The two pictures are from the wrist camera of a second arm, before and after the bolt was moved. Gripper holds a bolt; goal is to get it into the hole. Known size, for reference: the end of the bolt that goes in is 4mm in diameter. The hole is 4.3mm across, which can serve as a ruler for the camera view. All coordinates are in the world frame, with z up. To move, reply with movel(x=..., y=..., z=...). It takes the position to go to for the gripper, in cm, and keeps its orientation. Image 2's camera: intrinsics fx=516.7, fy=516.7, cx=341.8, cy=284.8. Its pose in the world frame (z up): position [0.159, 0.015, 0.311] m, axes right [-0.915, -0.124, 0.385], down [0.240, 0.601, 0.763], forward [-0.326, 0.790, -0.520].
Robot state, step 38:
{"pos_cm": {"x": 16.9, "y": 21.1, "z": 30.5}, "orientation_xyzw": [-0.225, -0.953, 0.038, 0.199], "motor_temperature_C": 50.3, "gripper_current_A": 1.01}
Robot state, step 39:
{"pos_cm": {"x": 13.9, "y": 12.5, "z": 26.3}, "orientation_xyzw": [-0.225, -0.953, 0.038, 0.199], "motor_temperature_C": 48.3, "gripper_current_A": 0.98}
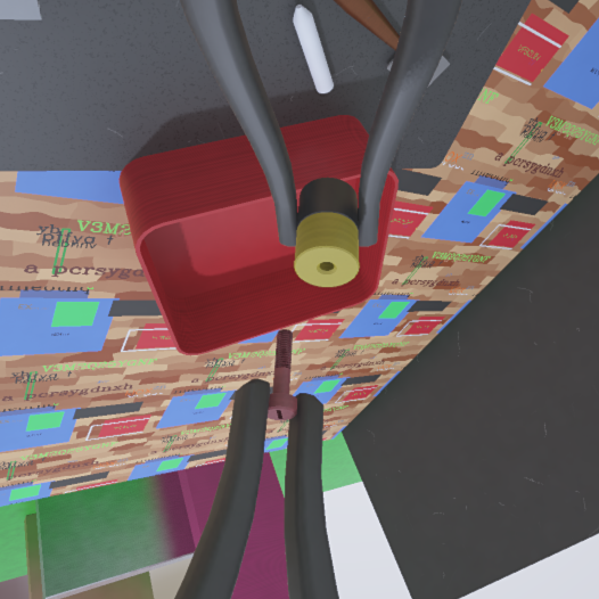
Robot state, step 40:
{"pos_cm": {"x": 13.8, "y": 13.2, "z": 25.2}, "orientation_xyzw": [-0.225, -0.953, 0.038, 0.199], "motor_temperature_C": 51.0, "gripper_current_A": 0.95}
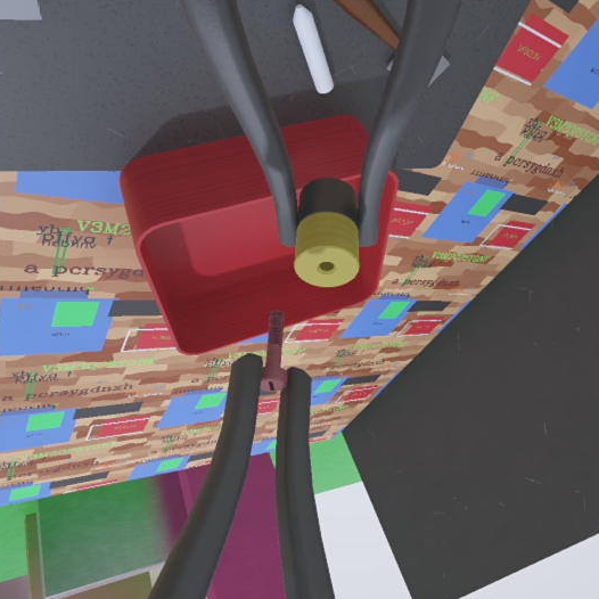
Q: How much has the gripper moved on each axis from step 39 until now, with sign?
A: {"x": -0.1, "y": 0.7, "z": -1.1}
